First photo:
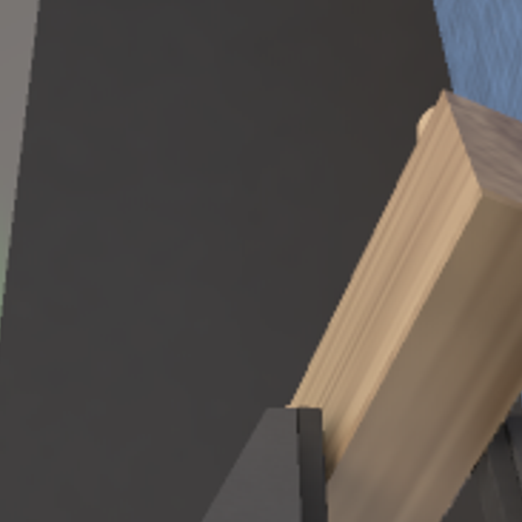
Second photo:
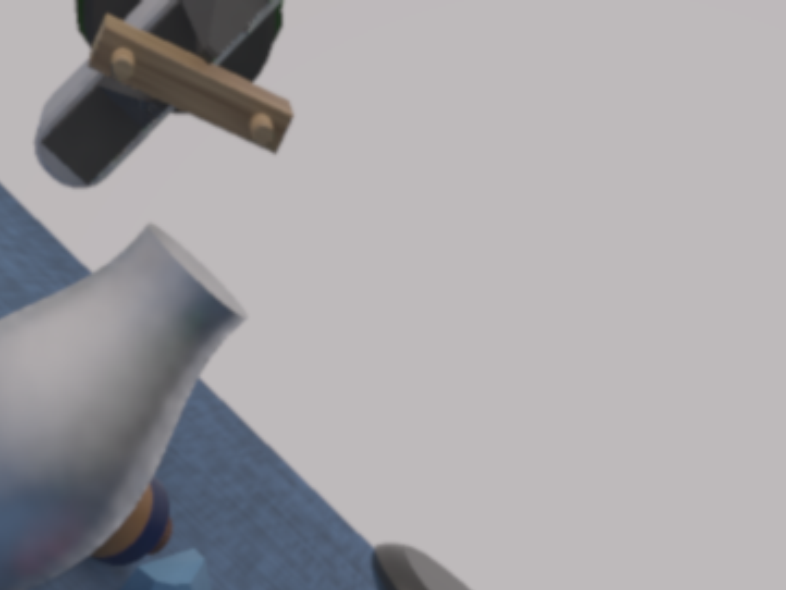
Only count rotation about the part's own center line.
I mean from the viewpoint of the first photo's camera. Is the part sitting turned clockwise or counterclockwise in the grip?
clockwise
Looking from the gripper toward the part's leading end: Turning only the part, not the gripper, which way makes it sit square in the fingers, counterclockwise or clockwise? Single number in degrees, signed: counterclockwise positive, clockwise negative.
19.5
